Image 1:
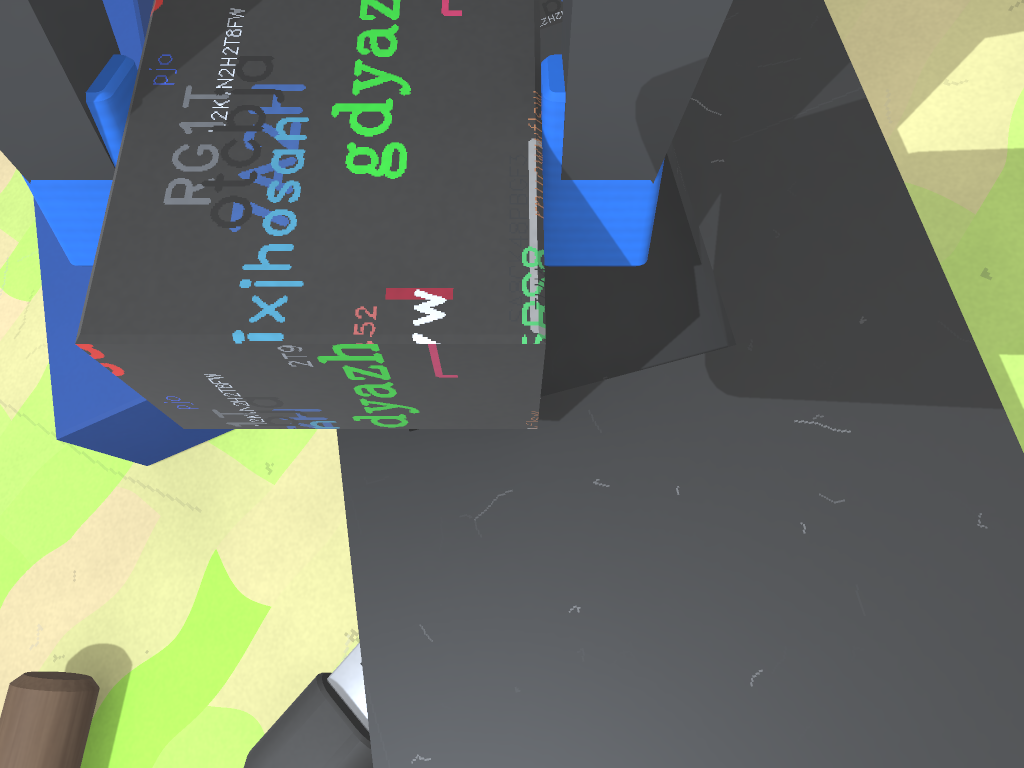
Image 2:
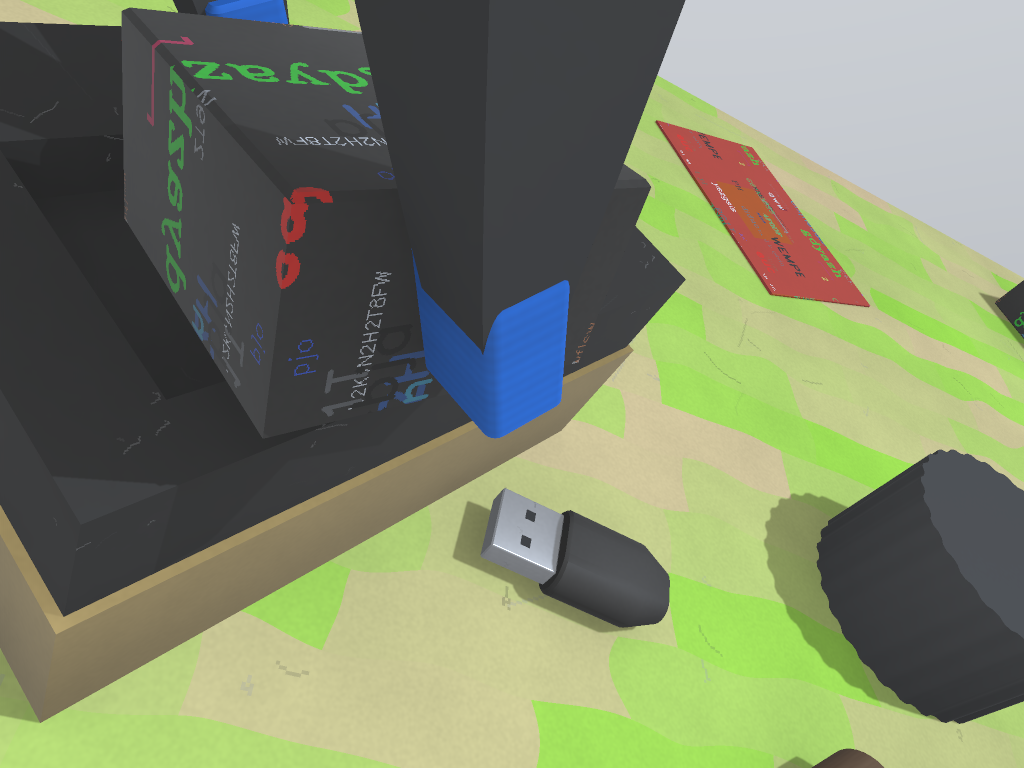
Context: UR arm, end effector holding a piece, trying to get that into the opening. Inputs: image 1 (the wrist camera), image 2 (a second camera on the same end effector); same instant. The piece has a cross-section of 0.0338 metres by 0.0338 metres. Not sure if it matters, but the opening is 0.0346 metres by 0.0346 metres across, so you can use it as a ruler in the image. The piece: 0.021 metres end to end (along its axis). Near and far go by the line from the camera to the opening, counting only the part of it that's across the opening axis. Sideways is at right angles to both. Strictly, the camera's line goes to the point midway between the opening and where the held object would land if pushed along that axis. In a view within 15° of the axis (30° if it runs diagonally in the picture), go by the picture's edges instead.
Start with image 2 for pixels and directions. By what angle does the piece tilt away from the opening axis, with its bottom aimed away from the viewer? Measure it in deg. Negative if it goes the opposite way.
-10.2
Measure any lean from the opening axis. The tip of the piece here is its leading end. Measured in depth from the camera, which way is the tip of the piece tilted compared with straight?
Toward the camera
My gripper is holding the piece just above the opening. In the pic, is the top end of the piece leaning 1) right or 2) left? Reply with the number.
2
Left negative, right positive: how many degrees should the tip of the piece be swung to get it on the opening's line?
-11.3°
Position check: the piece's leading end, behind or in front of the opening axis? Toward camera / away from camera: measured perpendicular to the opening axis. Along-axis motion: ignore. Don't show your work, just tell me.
in front
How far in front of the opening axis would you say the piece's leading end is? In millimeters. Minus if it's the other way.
+10
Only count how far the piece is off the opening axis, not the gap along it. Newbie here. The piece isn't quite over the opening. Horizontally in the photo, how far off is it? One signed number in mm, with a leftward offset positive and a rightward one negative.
-13 mm
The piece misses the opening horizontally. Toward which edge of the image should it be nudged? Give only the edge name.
left
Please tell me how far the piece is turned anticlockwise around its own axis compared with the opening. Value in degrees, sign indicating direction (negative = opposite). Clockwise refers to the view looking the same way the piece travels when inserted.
-10.5
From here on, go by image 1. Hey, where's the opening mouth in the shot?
(533, 245)
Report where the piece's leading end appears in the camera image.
(373, 276)
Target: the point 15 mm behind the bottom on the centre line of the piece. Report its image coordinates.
(344, 190)
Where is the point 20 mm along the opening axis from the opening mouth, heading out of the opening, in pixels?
(480, 136)
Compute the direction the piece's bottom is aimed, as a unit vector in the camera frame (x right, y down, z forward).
[0.00, 0.37, 0.93]
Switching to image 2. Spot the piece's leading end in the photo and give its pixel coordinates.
(354, 295)
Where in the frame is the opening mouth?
(237, 235)
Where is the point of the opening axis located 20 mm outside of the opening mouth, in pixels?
(285, 81)
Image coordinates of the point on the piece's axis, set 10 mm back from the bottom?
(371, 207)
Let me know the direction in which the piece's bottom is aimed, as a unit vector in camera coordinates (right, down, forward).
[-0.28, 0.77, 0.57]
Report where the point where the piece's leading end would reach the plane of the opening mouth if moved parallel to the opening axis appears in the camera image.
(334, 338)
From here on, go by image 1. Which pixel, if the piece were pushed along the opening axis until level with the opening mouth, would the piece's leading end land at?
(398, 302)
